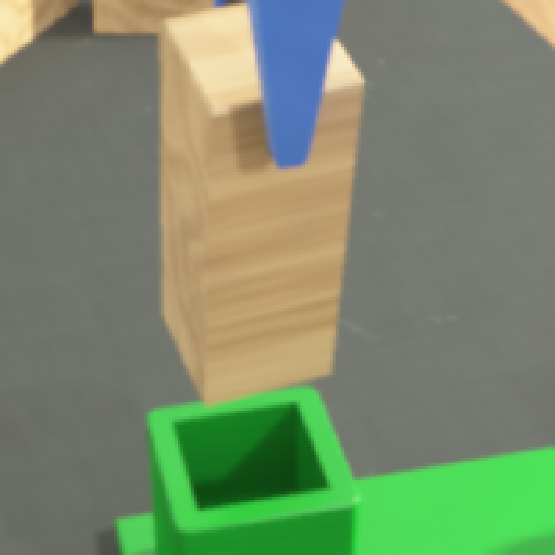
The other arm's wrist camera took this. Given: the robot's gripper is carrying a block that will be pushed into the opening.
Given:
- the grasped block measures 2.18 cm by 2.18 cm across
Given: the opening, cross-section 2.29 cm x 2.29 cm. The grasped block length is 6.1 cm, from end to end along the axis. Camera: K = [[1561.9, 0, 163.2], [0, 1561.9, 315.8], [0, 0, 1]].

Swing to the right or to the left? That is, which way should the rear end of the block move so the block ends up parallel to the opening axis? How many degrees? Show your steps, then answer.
Tip at (245, 345)
50 mm back along its center line: (256, 112)
If it were straight, that would be at (240, 80)
The difference has a component of 15.7 px to the right
At about 6.9 px/mm, that's 15.7 / 6.9 = 2.3 mm
Its rear end leans asin(2.3 / 50) = 3° that way, so its tip points to the left
Answer: 3 degrees left
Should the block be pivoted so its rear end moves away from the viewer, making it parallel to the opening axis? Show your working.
If it were straight, the block would be seen about 51° from end-on
It's seen about 42° from end-on
Its rear end leans 51 - 42 = 9° toward the viewer, so its tip points away from the viewer
Answer: Yes
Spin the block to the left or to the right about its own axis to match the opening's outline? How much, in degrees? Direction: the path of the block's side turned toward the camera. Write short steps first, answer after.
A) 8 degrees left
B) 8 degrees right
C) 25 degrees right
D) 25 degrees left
Across its tip, its midline runs from (186, 360) to (302, 330)
Matched to the opening, that would run from (184, 354) to (305, 336)
So it's rolled about 8° to the right
Answer: A
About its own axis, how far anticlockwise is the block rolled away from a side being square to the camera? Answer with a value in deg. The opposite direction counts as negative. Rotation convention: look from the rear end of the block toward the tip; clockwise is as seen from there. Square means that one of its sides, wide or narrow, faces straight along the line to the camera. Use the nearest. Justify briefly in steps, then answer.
Across its tip, its midline runs from (186, 360) to (302, 330)
Square to the camera, that would run from (183, 342) to (307, 348)
So it's rolled about 23° anticlockwise
Answer: +23
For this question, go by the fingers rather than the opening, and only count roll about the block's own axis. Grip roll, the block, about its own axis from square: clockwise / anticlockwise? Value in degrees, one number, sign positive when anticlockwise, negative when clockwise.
+8
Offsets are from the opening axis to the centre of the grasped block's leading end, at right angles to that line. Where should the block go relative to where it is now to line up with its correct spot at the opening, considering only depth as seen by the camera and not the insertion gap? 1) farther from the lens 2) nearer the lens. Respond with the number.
2
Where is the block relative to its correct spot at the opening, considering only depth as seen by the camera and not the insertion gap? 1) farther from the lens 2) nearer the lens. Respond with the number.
1
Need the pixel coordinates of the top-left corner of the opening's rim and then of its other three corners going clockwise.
(171, 421), (297, 401), (331, 489), (197, 511)
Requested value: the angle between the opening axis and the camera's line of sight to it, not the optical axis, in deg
47
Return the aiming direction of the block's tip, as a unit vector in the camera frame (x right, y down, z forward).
[0.01, 0.68, 0.73]
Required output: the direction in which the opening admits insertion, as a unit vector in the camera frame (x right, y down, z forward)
[0.05, 0.79, 0.61]
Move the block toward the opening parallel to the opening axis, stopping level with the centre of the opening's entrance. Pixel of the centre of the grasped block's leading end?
(246, 433)
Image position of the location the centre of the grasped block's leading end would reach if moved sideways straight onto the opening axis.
(247, 365)
